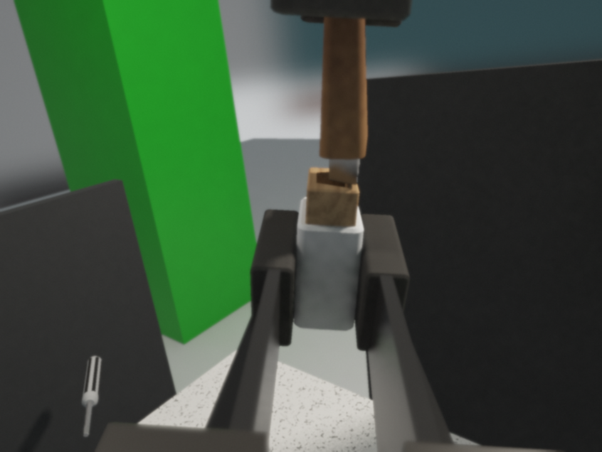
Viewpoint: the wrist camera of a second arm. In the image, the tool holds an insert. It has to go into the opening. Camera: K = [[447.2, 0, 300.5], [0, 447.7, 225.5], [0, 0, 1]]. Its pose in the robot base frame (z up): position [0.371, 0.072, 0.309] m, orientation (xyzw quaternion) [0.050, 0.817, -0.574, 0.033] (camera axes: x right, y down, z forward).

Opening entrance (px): (332,178)
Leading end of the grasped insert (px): (344,174)
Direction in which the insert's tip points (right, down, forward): [0.04, 0.89, 0.46]
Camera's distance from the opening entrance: 9.3 cm
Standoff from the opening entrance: 1.2 mm
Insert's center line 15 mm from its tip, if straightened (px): (350,98)
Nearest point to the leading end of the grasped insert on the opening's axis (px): (332,172)
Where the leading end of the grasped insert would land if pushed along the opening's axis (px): (344,180)
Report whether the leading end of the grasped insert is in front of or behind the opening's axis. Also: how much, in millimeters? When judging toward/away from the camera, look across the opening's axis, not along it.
0.9 mm in front
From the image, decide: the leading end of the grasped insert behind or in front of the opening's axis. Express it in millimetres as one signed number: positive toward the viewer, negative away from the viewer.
0.9
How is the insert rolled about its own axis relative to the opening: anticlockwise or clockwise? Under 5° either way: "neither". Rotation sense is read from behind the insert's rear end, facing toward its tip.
Clockwise
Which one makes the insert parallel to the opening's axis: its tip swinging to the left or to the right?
Left
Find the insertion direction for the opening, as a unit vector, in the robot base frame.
[0.15, -0.04, -0.99]
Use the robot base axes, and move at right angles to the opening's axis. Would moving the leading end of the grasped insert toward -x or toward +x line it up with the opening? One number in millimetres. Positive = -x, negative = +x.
-2.3
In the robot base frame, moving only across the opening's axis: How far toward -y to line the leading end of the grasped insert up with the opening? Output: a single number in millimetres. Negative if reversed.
1.2
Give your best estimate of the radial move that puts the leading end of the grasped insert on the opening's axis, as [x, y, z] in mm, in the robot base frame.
[2.3, -1.2, 0.4]
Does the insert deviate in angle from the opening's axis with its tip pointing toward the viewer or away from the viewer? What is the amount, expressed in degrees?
6° away
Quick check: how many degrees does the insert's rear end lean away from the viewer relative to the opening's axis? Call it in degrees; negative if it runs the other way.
-6
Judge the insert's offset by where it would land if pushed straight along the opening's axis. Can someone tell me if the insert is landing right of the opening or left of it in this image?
It's landing right of it.
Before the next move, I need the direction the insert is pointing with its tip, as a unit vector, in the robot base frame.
[0.07, -0.13, -0.99]
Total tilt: 7°
